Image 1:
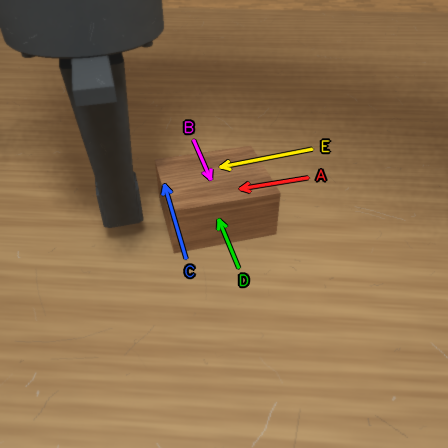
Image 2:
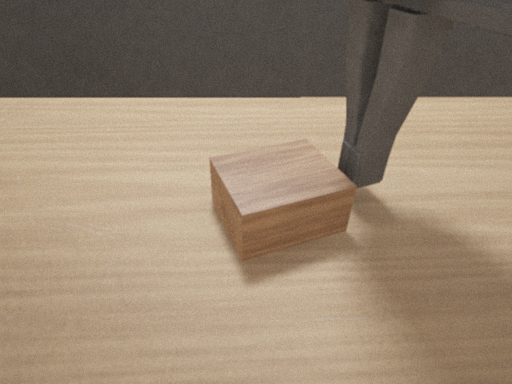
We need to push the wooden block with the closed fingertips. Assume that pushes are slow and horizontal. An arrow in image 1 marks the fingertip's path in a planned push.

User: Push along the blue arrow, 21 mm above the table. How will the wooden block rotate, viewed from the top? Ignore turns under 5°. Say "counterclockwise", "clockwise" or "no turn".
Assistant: clockwise
